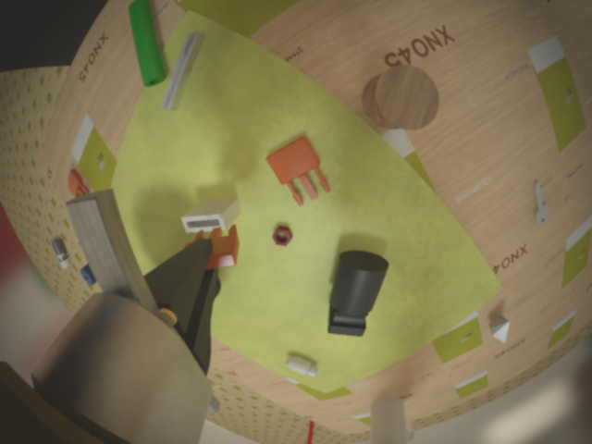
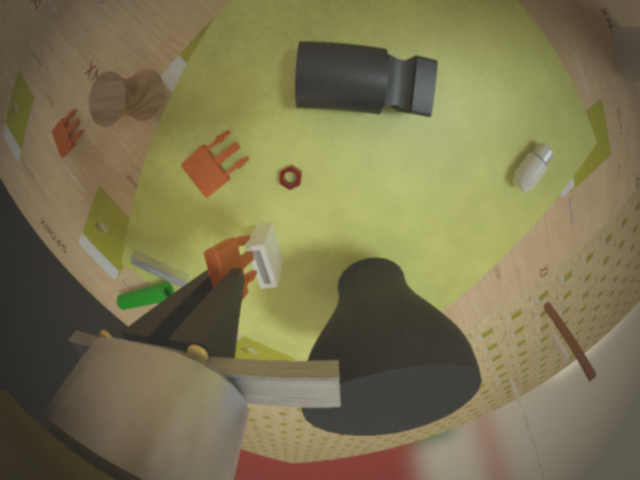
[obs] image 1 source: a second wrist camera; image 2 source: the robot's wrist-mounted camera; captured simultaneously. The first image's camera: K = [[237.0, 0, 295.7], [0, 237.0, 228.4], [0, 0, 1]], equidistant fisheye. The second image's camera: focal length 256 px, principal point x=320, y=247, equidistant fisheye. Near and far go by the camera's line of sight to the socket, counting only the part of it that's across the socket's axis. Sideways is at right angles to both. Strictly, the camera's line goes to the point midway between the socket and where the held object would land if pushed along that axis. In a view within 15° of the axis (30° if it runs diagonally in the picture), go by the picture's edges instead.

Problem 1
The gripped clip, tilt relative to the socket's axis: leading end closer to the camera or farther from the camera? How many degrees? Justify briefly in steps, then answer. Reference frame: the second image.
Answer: Leading end at x=250, y=254
10 mm back along its center line: x=243, y=260
If it were straight, that would be at x=245, y=265
The difference has a component of 3.1 px closer to the camera
At about 1.49 px/mm, that's 3.1 / 1.49 = 2.1 mm
Its rear end leans asin(2.1 / 10) = 12° that way, so its leading end points farther from the camera
Answer: 12 degrees farther
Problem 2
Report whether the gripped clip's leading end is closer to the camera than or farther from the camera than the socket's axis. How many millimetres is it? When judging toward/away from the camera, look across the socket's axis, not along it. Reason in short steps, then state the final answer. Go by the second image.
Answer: The second image: leading end at x=250, y=254, socket at x=262, y=267
The first image: leading end at x=218, y=230, socket at x=202, y=223
Let g be the gap along the axis, d the offset away from the second image's camera, and s the offset to the right in the second image
s ≈ -9.1 mm
In the second image it looks -4.6 mm out along the axis: 0.63 g + 0.77 d + 0.03 s = -4.6
In the first image it looks 9.2 mm across the axis (down is positive): -0.91 d + 0.41 s = 9.2
Solving: g = 10.5 mm, d = -14.2 mm
Answer: 14.2 mm closer
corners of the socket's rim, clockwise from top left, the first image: x=186, y=221, x=218, y=218, x=220, y=226, x=188, y=228
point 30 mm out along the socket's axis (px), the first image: x=178, y=247
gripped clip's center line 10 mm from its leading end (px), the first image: x=215, y=237
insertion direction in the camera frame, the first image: [0.14, -0.45, 0.88]
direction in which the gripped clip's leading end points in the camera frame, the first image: [-0.14, -0.38, 0.92]
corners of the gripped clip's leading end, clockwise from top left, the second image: x=242, y=235, x=249, y=234, x=257, y=273, x=251, y=274
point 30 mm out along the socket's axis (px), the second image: x=250, y=301
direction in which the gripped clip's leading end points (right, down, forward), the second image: [0.11, -0.28, 0.95]
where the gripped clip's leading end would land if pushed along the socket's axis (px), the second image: x=254, y=244
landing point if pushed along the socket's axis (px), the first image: x=224, y=222
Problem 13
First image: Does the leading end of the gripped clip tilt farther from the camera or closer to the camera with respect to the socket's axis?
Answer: farther
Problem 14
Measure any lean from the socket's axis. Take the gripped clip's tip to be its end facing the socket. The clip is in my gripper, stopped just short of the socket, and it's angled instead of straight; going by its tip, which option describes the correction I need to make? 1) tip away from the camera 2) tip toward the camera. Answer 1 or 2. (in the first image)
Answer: 2
